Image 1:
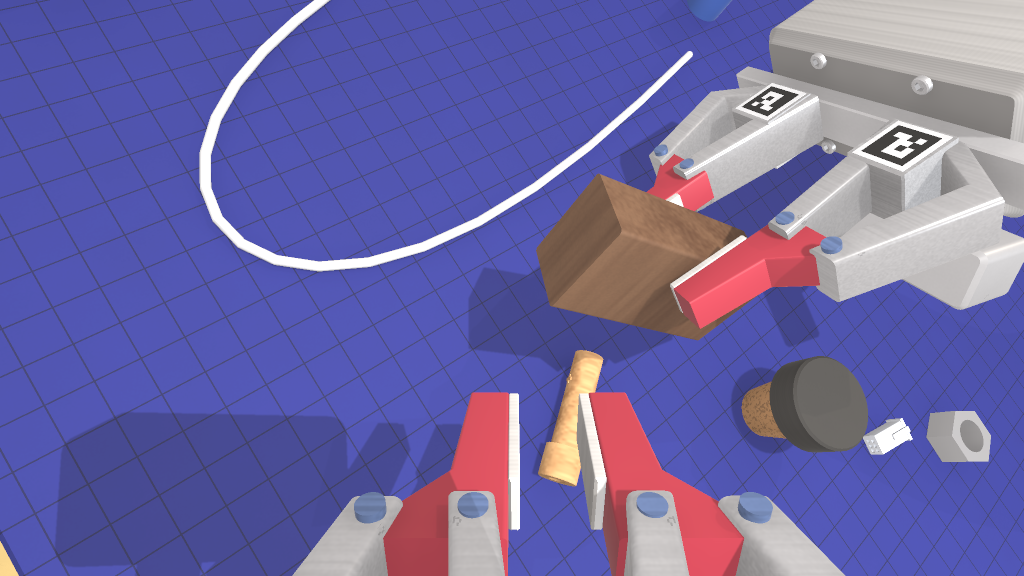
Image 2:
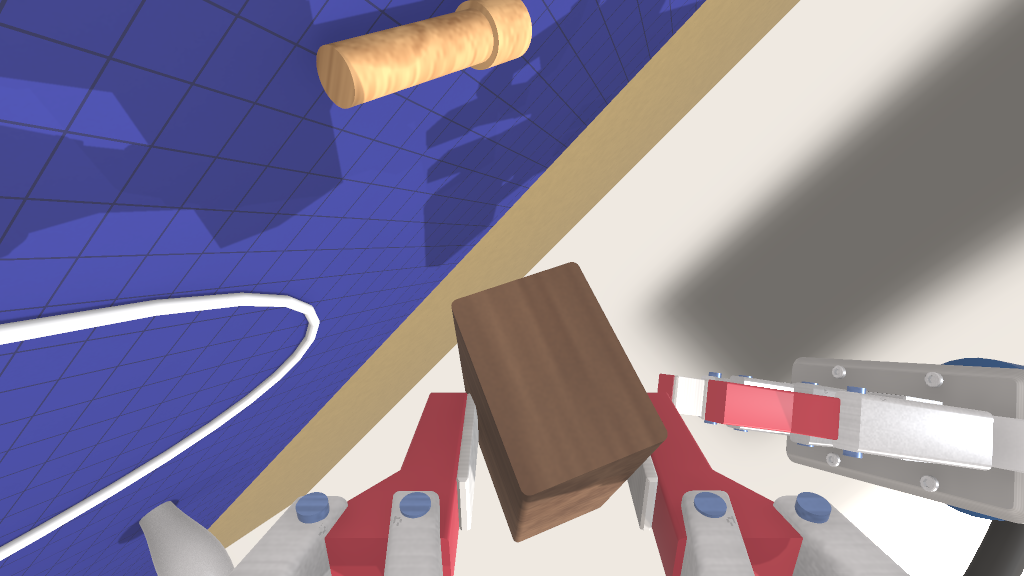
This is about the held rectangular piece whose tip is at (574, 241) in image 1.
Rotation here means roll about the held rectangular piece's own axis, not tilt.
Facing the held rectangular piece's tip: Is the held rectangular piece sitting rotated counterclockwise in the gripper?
No
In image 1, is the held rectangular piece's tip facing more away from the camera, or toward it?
Toward
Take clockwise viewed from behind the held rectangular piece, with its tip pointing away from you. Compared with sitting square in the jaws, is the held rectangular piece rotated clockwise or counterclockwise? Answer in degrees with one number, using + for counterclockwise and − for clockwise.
21.4
